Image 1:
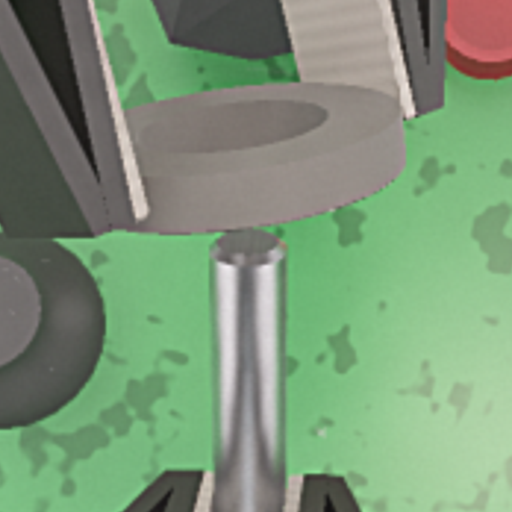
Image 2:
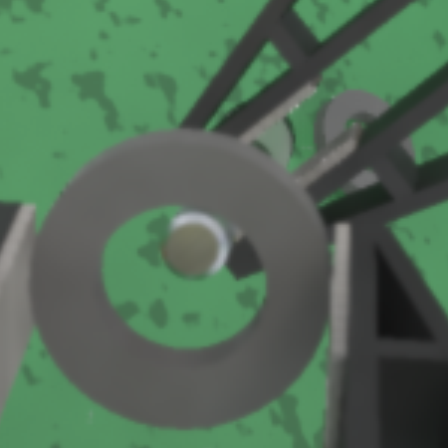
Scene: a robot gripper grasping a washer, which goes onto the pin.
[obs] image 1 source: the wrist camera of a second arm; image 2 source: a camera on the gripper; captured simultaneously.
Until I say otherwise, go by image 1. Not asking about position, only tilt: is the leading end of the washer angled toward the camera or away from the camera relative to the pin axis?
Toward
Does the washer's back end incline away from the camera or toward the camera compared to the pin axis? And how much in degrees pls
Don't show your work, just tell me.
Away, 6°
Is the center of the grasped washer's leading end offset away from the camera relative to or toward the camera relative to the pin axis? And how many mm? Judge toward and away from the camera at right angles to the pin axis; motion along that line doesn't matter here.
Away, 1 mm
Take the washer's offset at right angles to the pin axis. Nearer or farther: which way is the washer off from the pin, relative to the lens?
Farther
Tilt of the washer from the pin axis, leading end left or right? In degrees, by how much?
Right, 7°
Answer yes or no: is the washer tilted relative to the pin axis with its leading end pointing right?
Yes
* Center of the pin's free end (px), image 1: (247, 241)
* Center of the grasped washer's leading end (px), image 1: (240, 178)
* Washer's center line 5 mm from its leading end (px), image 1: (233, 129)
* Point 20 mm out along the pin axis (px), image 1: (246, 50)
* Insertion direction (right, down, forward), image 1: [-0.03, 0.92, 0.40]
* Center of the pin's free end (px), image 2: (192, 248)
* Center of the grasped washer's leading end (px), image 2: (185, 269)
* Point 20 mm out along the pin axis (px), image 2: (170, 287)
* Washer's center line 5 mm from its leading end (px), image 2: (180, 286)
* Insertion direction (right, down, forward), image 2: [0.02, -0.01, 1.00]
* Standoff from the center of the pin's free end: 7 mm
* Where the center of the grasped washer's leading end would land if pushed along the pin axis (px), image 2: (192, 257)
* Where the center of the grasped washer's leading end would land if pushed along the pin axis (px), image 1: (240, 238)
